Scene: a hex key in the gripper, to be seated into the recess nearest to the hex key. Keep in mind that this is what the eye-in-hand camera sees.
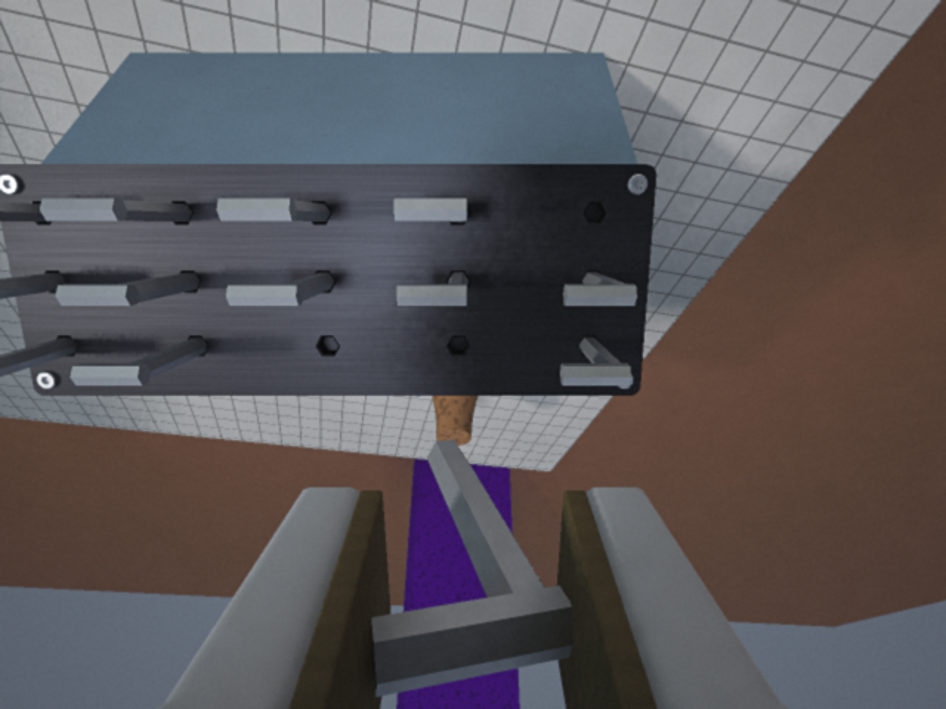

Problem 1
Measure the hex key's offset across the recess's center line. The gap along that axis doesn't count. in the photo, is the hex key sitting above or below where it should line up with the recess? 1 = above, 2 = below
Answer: 1
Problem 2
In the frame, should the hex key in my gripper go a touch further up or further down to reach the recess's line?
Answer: down
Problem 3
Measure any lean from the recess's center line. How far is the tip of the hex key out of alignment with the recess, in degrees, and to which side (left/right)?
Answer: 14 degrees, left
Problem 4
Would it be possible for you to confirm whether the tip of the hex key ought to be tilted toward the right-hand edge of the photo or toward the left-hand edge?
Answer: It ought to be tilted toward the right-hand edge.
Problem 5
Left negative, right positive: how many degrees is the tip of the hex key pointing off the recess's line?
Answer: -14°
